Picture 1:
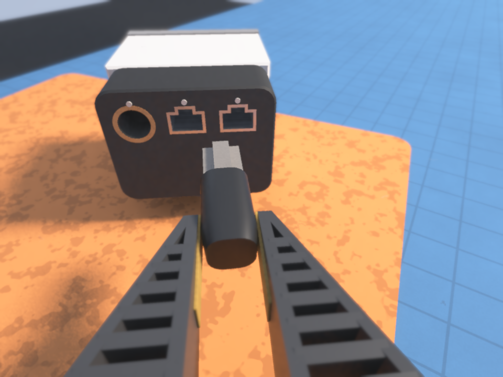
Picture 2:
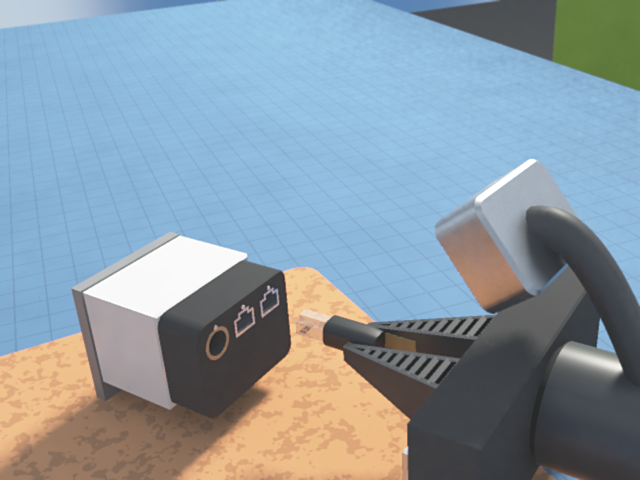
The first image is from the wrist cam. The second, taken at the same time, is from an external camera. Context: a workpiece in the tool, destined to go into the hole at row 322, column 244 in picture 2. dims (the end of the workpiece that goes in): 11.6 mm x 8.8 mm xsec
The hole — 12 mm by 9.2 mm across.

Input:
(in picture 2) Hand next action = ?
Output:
Swing the workpiece's back end 2.8° toward the viewer, pivoting on its leading end. Move the workpiece 9 mm toward the bottom of the picture and 10 mm toward the viewer. Then push it straight in.

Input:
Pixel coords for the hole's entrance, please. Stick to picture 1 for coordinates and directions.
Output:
(186, 122)

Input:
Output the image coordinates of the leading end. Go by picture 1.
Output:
(221, 154)

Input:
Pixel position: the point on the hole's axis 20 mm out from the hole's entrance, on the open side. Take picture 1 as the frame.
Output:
(183, 150)

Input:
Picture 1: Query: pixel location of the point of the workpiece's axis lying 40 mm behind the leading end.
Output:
(231, 251)

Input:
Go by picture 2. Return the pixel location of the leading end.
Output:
(302, 321)

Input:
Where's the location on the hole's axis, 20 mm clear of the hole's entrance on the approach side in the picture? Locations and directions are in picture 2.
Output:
(278, 333)

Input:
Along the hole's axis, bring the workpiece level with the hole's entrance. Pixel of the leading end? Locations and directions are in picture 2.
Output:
(260, 308)

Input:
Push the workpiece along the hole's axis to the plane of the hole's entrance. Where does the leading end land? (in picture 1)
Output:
(219, 120)
